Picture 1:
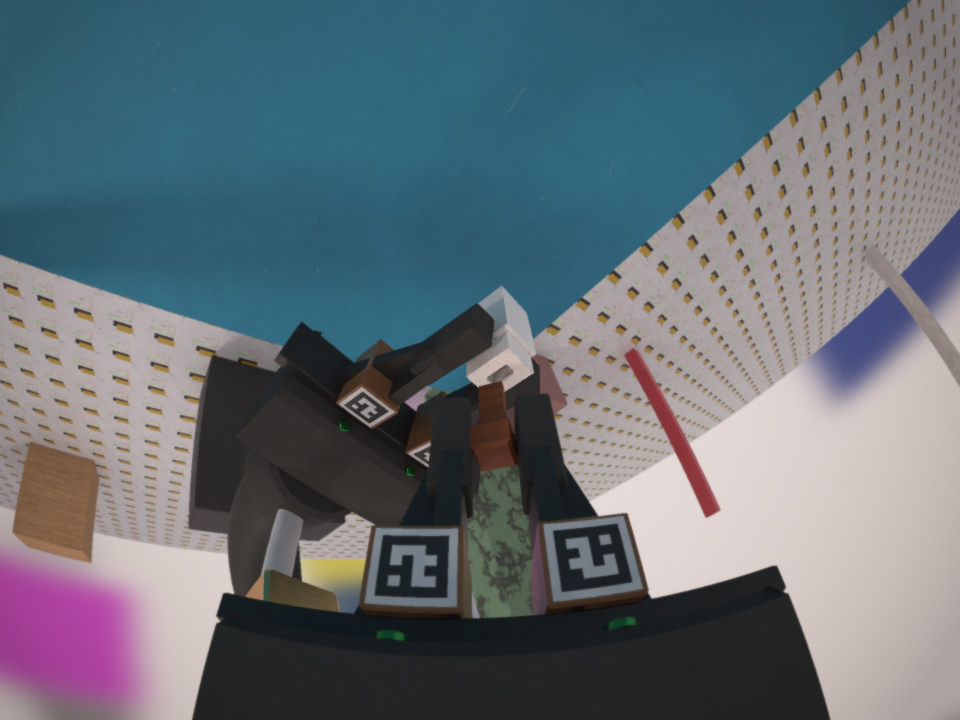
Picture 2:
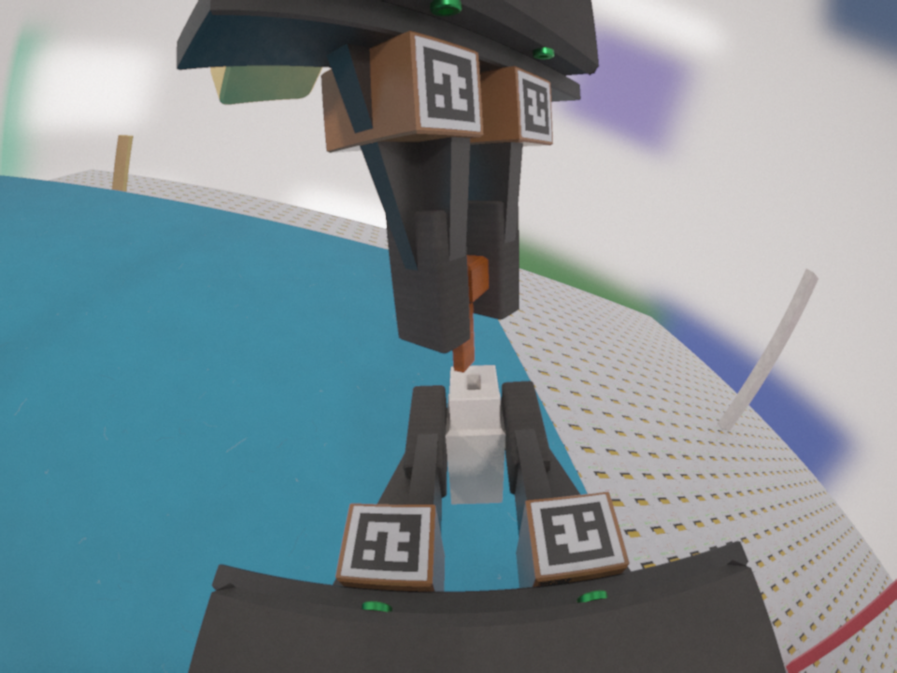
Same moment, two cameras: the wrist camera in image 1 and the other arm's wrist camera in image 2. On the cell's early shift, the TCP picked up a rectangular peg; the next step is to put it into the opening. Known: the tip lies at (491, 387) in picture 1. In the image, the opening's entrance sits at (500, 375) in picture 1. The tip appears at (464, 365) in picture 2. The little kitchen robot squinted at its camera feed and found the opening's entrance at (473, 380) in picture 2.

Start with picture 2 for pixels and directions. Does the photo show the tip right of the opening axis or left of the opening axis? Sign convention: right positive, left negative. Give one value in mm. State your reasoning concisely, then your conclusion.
Tip at (464, 365), opening at (473, 380)
Gap along the axis ≈ 6.1 mm
Pushed straight in, it lands at (465, 385)
Its miss has a component of 8.6 px left
Scale that way ≈ 3.78 px/mm
Offset = 8.6 / 3.78 = 2.3 mm
Final answer: -2.3
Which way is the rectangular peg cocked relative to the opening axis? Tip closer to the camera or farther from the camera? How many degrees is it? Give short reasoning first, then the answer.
Tip at (464, 365)
10 mm back along its center line: (462, 329)
If it were straight, that would be at (462, 329)
The difference has a component of 0.1 px closer to the camera
At about 1.68 px/mm, that's 0.1 / 1.68 = 0.1 mm
Its tail end leans asin(0.1 / 10) = 1° that way, so its tip points farther from the camera
Final answer: 1° farther
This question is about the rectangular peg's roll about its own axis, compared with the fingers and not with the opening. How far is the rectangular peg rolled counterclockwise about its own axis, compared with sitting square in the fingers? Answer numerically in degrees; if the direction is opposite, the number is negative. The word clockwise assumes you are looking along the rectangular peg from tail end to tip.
14
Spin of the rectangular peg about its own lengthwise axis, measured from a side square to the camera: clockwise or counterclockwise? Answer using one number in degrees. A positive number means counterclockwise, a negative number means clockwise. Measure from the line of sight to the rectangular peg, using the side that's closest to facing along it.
-25
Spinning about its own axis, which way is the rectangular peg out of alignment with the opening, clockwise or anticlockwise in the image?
It's out clockwise.
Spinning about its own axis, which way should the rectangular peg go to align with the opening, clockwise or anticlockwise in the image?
It should go anticlockwise.
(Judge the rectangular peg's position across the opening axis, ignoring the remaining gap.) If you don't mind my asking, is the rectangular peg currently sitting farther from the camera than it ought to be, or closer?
closer
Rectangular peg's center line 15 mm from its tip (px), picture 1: (493, 423)
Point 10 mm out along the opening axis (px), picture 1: (502, 396)
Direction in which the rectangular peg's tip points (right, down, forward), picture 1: [-0.01, -0.58, 0.81]
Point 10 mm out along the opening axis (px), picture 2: (472, 347)
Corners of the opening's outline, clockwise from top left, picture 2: (466, 373), (480, 372), (481, 388), (466, 389)
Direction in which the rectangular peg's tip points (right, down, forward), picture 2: [0.06, 0.90, 0.43]
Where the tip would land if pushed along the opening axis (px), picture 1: (490, 374)
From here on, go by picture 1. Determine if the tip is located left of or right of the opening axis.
Left
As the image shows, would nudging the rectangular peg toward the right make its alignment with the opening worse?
No
